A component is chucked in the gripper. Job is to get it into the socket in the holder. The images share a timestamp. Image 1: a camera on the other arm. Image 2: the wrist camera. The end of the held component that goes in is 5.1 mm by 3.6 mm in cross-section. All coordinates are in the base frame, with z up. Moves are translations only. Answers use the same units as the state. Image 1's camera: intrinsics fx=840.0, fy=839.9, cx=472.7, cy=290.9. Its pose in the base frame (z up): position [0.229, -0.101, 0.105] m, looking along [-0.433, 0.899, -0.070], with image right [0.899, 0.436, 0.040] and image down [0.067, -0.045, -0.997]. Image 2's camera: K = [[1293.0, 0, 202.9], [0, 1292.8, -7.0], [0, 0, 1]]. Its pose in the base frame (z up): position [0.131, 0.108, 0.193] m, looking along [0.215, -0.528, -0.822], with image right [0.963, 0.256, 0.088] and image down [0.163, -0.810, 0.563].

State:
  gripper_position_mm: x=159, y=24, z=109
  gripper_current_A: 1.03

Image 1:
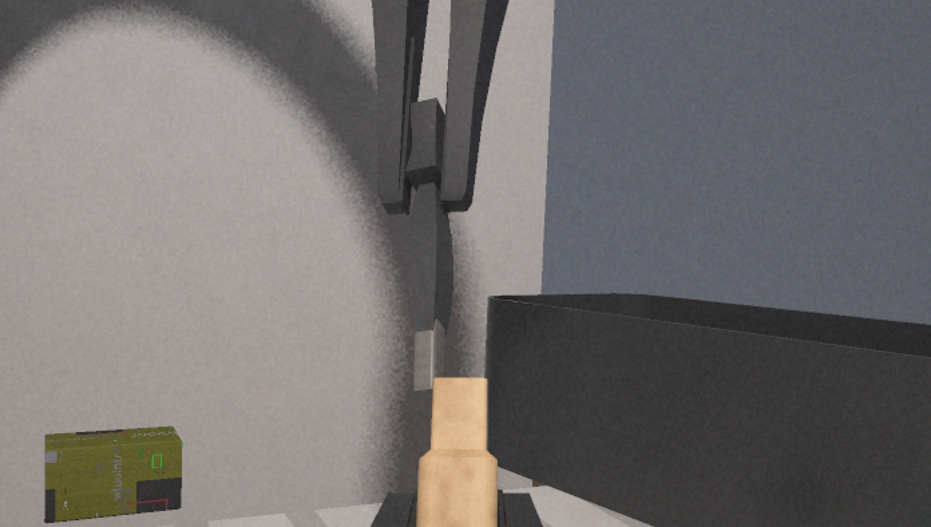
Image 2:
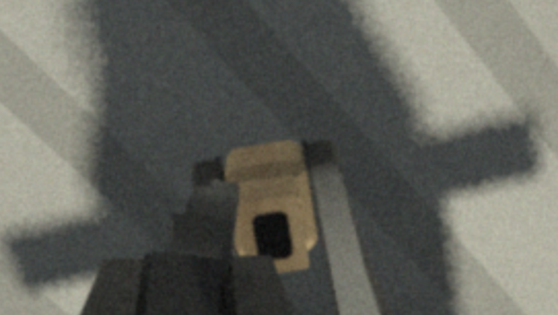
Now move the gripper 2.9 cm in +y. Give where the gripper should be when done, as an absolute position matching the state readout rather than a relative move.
x=159, y=53, z=109
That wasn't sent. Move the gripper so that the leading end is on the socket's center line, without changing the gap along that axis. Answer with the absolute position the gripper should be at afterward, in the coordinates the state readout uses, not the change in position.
x=165, y=22, z=112
